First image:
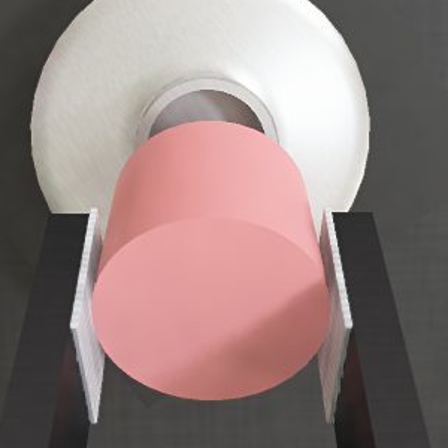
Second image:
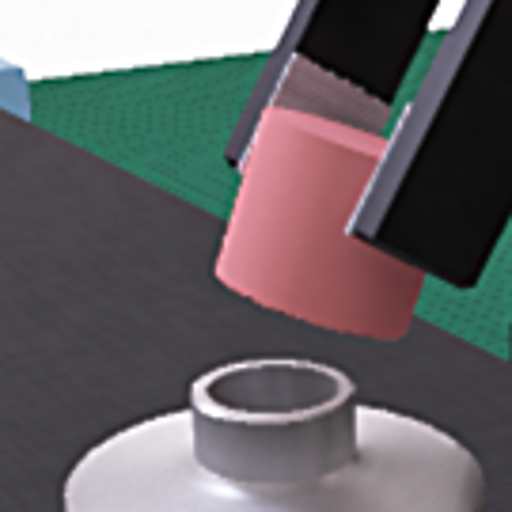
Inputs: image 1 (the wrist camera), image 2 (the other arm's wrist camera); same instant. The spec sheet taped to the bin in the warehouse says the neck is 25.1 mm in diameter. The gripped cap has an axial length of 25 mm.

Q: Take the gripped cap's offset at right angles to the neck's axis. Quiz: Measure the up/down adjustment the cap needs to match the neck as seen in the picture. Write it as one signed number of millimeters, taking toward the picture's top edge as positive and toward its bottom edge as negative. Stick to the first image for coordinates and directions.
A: +6.9 mm
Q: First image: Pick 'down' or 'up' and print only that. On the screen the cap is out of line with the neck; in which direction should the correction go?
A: up
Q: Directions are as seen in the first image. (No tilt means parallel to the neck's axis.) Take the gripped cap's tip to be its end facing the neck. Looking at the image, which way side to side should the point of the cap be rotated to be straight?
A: Left
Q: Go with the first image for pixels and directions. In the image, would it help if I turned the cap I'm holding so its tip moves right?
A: No
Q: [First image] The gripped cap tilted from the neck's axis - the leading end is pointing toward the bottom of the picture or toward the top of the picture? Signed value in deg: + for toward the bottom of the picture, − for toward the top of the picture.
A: -20
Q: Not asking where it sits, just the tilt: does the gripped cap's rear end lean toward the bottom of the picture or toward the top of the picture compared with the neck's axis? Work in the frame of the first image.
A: Down
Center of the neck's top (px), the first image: [207, 149]
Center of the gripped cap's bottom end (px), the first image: [210, 205]
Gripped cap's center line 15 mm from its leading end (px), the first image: [210, 266]
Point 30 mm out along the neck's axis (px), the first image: [221, 186]
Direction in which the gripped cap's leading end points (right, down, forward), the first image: [0.01, -0.49, 0.87]
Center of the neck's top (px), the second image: [273, 388]
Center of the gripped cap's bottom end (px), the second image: [311, 302]
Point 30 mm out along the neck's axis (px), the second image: [266, 193]
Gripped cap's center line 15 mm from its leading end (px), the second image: [342, 207]
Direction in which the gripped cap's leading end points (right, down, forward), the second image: [-0.32, 0.89, 0.32]
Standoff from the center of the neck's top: 12.4 mm
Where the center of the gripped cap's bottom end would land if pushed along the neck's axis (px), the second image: [312, 379]
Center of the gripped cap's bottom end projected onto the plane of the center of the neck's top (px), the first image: [205, 188]
